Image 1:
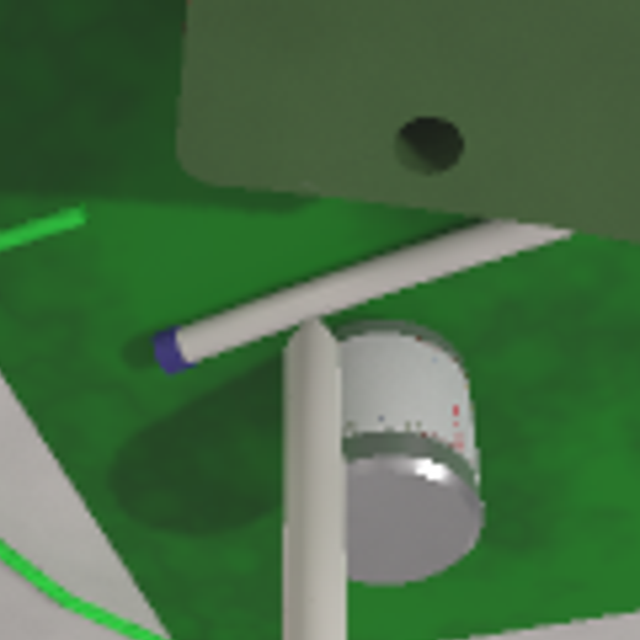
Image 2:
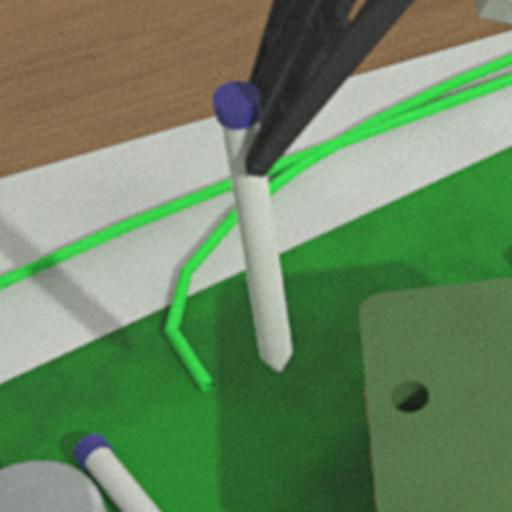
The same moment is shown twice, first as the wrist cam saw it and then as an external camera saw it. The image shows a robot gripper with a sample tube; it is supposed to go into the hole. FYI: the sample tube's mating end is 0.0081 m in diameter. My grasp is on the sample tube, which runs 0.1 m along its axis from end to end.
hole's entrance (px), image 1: (428, 146)
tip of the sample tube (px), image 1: (312, 321)
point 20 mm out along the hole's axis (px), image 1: (438, 224)
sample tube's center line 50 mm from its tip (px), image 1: (314, 552)
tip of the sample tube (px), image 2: (278, 368)
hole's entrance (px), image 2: (410, 396)
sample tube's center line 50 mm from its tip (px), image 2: (259, 244)
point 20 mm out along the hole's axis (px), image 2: (404, 351)
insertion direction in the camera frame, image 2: [-0.01, 0.66, 0.75]
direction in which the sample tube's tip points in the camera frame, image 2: [-0.04, 0.66, 0.75]
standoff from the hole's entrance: 3.0 mm
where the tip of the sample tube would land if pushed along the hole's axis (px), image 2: (279, 374)
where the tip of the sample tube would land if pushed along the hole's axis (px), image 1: (312, 309)

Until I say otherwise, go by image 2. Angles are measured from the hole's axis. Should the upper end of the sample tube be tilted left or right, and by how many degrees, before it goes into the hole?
Left, 2.0 degrees

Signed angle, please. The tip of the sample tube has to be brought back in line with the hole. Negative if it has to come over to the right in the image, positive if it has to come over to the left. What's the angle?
-2.0°

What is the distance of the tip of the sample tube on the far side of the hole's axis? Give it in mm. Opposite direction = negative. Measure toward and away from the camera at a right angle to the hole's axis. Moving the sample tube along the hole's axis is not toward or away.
14.4

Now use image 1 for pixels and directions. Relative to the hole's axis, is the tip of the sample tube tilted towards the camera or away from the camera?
away

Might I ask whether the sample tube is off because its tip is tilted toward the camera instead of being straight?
No
